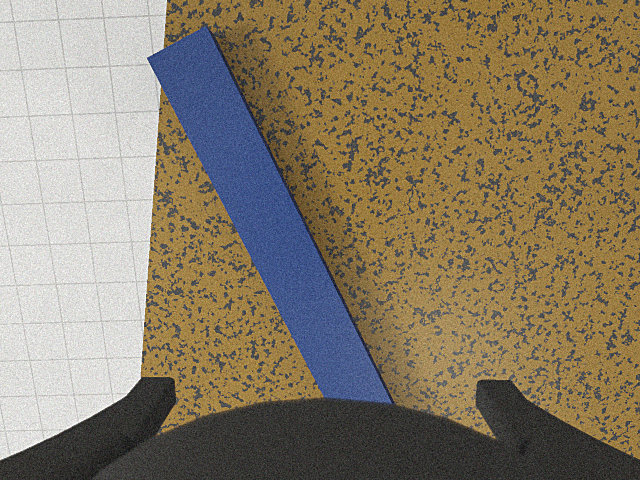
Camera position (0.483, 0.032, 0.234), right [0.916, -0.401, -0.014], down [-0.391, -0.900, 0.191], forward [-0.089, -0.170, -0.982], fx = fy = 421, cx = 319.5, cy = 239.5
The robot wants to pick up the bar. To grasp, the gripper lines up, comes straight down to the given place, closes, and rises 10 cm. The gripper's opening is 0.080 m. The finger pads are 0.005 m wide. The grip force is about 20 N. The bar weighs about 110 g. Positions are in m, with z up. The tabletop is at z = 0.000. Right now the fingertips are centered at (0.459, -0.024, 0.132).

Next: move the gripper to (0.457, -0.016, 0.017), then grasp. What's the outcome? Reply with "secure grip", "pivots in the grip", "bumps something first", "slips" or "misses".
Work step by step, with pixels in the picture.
Open fingertips: (241, 263) and (392, 264)
Their height above the table: 0.017 m
Way in: clear.
Between the pads: nothing. They close 0.002 m short of it.
Answer: misses
